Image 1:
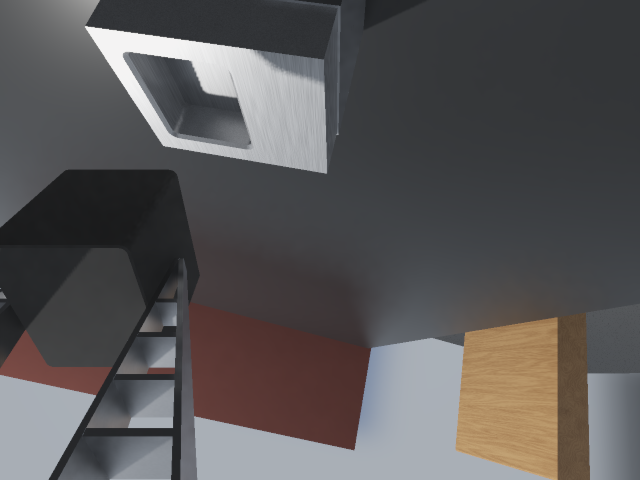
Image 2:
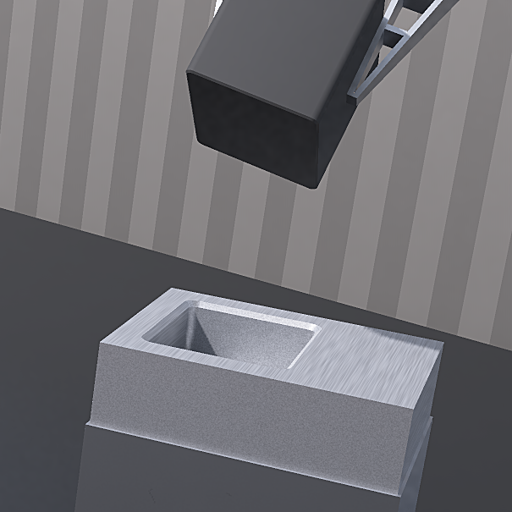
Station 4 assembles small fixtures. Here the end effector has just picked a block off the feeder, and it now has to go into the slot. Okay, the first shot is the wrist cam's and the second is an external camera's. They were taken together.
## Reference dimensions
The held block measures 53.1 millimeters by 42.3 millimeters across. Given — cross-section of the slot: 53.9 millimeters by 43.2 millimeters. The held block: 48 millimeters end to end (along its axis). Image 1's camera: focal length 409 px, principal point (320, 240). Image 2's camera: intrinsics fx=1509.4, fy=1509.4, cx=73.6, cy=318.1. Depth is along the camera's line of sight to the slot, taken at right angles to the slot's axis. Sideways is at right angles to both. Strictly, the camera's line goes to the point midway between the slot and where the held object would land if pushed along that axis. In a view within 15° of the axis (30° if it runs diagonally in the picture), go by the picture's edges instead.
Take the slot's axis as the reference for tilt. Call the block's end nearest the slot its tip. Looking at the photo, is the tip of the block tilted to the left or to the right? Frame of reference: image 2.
To the left.

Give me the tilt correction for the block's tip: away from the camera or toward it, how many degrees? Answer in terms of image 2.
Away from the camera, 30°

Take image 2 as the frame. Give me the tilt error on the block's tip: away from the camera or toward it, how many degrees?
Toward the camera, 30°

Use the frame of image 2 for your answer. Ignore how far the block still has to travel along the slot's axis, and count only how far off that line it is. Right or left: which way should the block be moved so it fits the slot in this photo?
right
